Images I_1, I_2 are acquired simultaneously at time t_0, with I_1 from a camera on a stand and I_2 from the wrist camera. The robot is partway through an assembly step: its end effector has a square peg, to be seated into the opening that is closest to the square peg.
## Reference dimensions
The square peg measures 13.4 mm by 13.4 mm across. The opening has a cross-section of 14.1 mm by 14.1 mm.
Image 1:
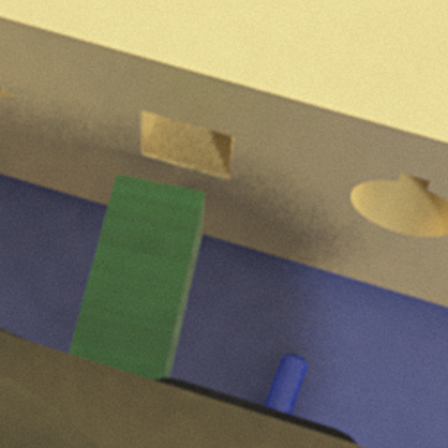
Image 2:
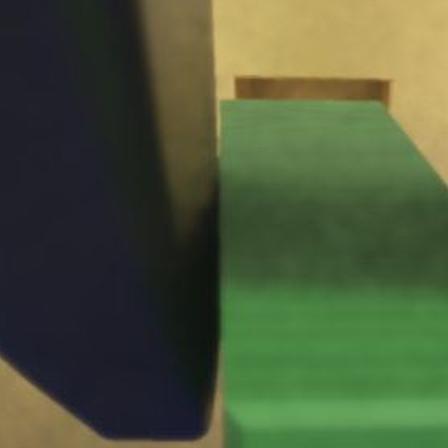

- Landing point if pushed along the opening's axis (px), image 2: (302, 156)
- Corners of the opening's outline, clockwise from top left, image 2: (234, 78), (390, 82), (385, 233), (235, 230)

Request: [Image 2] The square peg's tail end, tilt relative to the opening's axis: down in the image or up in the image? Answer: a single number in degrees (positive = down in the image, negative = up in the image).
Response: 0
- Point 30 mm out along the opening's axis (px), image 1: (123, 324)
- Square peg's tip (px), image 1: (161, 199)
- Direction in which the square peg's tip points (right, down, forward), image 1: [0.21, -0.81, 0.55]
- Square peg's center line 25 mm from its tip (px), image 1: (122, 358)
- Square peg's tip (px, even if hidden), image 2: (298, 178)
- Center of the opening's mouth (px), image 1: (186, 145)
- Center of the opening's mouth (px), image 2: (311, 157)

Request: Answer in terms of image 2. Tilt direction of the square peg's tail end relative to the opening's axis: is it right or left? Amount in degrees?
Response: Right, 5°

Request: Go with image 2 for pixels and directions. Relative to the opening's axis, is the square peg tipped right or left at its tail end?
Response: Right
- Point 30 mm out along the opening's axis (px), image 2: (300, 236)
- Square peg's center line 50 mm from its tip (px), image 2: (359, 385)
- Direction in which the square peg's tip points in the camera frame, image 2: [-0.11, -0.33, 0.94]
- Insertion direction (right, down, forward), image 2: [-0.02, -0.33, 0.94]
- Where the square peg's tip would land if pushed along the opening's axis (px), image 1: (181, 144)
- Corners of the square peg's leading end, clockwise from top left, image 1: (121, 174), (201, 190), (199, 224), (123, 208)

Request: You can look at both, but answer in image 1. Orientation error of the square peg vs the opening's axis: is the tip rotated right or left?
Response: Left

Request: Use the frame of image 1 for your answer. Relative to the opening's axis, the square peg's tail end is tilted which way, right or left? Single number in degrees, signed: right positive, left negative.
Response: 5
